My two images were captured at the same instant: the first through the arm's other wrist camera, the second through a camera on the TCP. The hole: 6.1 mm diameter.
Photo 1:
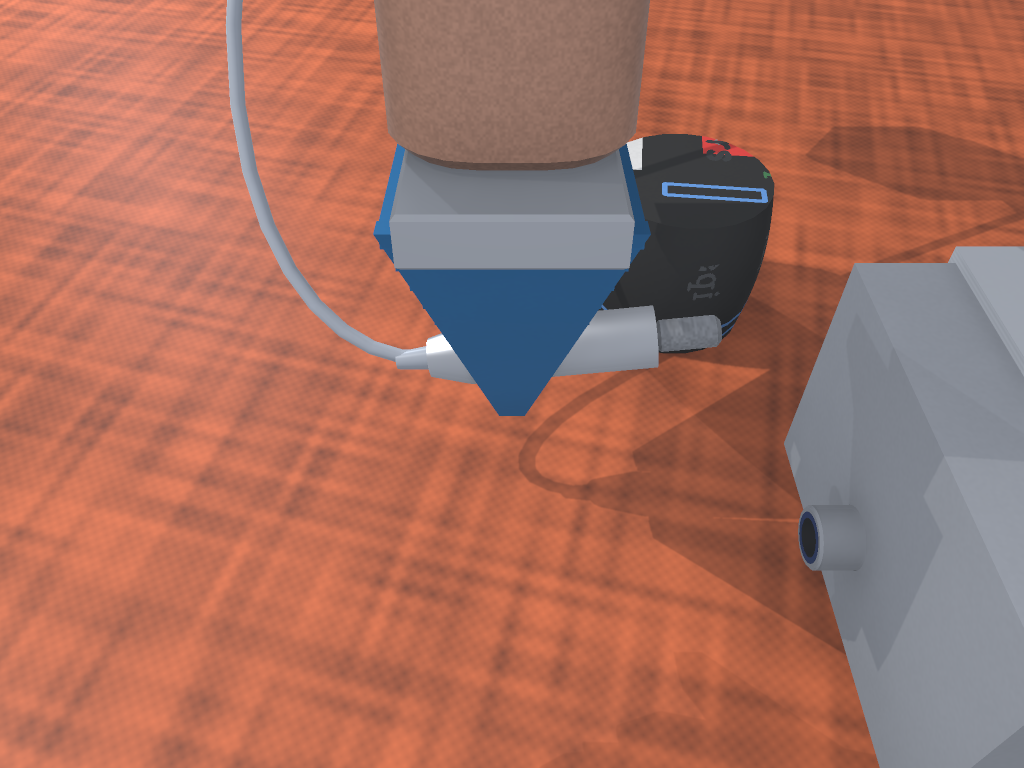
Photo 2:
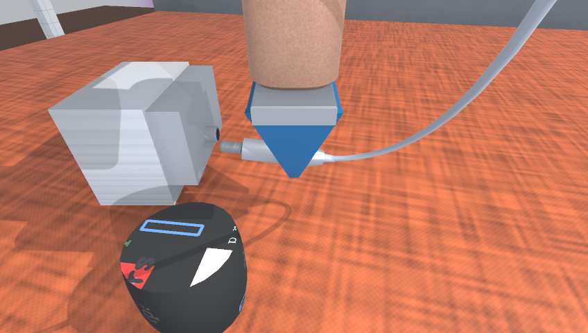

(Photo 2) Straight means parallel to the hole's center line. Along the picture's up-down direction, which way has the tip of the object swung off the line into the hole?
Upward
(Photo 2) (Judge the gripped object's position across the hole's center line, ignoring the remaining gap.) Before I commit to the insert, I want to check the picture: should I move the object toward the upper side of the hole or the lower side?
Move it toward the upper side in the picture.
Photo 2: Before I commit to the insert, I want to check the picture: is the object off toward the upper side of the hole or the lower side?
It's off toward the lower side in the picture.
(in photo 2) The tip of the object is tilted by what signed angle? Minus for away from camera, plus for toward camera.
+3.8°
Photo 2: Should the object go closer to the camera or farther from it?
Farther
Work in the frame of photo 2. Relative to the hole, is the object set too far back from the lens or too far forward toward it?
Too far forward toward the lens, 34.9 mm.
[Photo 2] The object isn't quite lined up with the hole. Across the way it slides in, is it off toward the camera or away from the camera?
toward
